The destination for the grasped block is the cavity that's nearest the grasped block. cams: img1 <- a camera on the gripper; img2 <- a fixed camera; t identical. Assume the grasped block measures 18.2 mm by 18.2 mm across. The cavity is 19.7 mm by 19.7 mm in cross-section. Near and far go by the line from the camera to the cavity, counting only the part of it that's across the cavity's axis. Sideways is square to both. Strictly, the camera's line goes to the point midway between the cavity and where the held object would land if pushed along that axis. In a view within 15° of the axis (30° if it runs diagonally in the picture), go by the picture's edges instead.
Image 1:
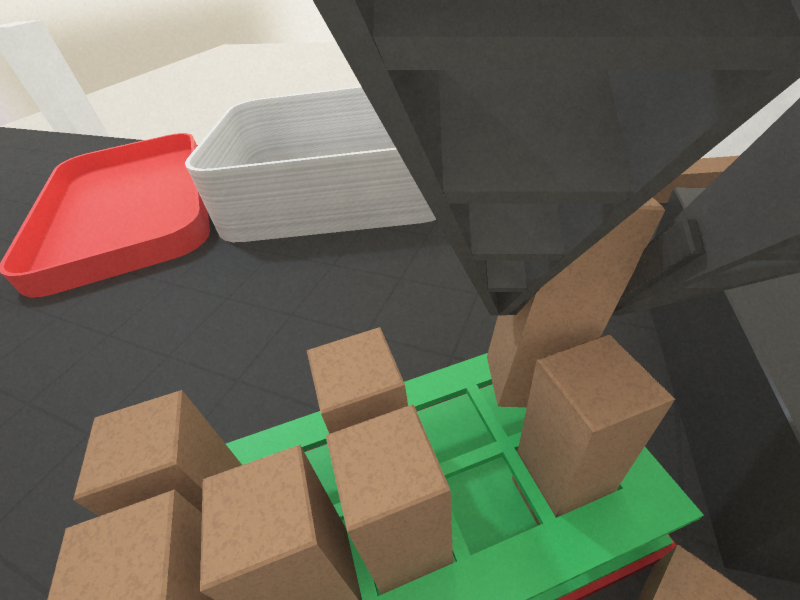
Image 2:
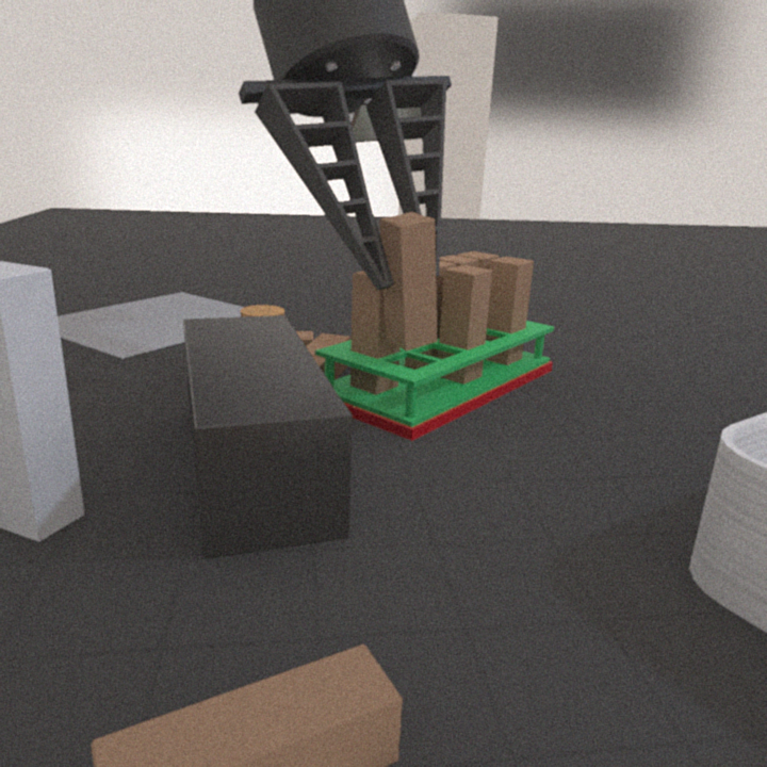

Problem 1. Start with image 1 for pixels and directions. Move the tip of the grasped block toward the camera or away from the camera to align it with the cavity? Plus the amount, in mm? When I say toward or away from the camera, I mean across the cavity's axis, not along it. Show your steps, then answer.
Image 1: lower end at (522, 382), cavity at (519, 398)
Image 2: lower end at (411, 340), cavity at (410, 360)
Let g be the gap along the axis, d the offset away from image 1's camera, and s the offset to the right in image 1
s ≈ -0.1 mm
In image 1 it looks 4.7 mm out along the axis: 0.56 g + 0.83 d = 4.7
In image 2 it looks 9.9 mm out along the axis: 0.95 g - 0.3 d - 0.08 s = 9.9
Solving: g = 10.1 mm, d = -1.1 mm
Final answer: Away, 1.1 mm
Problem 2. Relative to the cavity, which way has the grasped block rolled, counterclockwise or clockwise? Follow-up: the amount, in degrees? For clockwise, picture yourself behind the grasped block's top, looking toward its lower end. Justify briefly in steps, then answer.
Across its lower end, its midline runs from (493, 381) to (551, 383)
Matched to the cavity, that would run from (496, 389) to (547, 375)
So it's rolled about 19° clockwise
Final answer: Clockwise, 19°
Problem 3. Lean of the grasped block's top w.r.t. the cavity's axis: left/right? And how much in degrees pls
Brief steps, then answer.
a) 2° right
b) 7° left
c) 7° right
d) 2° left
Lower end at (522, 382)
30 mm back along its center line: (552, 303)
If it were straight, that would be at (535, 309)
The difference has a component of 15.3 px right
At about 4.37 px/mm, that's 15.3 / 4.37 = 3.5 mm
Its top leans asin(3.5 / 30) = 7° that way, so its lower end points left
Final answer: c
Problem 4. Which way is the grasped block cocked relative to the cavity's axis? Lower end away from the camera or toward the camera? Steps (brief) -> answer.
Lower end at (522, 382)
30 mm back along its center line: (552, 303)
If it were straight, that would be at (535, 309)
The difference has a component of 8.9 px away from the camera
At about 2.81 px/mm, that's 8.9 / 2.81 = 3.2 mm
Its top leans asin(3.2 / 30) = 6° that way, so its lower end points toward the camera
Final answer: Toward
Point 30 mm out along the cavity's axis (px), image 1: (531, 333)
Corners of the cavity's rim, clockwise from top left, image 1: (476, 384), (530, 364), (567, 413), (507, 436)
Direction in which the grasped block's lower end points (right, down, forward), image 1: [-0.05, 0.77, 0.64]
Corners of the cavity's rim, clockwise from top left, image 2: (383, 360), (407, 352), (438, 361), (414, 370)
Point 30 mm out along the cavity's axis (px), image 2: (414, 302)
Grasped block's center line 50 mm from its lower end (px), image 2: (407, 241)
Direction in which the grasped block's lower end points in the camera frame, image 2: [0.06, 0.88, 0.46]
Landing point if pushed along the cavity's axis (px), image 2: (410, 360)
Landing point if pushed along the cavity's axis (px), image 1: (518, 401)
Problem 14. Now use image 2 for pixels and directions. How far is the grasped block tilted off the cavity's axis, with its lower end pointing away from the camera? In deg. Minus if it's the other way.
8
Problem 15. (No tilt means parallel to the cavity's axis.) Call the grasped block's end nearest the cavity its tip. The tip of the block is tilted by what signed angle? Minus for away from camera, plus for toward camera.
-8°
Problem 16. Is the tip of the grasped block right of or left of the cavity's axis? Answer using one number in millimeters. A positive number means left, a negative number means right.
0.2
